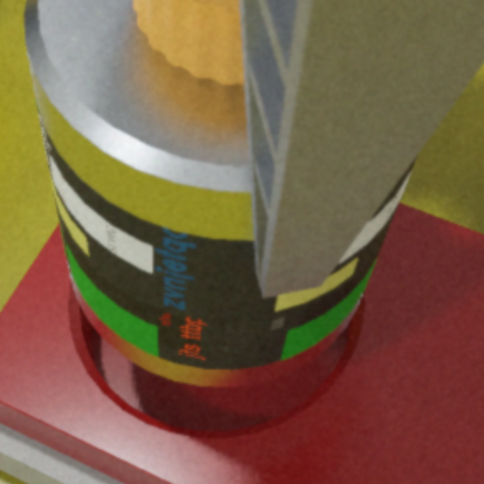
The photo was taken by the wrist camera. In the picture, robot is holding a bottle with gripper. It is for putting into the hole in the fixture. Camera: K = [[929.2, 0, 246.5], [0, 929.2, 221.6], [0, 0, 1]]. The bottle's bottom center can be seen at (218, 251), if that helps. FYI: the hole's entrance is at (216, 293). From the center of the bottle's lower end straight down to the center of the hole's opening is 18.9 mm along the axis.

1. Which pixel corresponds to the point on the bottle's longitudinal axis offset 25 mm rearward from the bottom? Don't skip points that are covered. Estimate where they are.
(226, 174)

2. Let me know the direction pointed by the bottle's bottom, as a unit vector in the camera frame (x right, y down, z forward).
[-0.07, 0.52, 0.85]

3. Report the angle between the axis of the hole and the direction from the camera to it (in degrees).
26

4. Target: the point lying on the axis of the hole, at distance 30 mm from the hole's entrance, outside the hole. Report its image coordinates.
(209, 217)

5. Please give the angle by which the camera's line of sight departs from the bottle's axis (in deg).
30

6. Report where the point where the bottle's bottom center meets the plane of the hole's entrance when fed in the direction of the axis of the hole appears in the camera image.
(222, 295)

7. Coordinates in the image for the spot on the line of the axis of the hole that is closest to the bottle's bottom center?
(212, 248)

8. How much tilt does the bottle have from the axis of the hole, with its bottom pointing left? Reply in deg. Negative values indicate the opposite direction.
+5

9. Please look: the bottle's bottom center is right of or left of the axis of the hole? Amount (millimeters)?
1 mm right

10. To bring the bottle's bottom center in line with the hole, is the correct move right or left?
Left
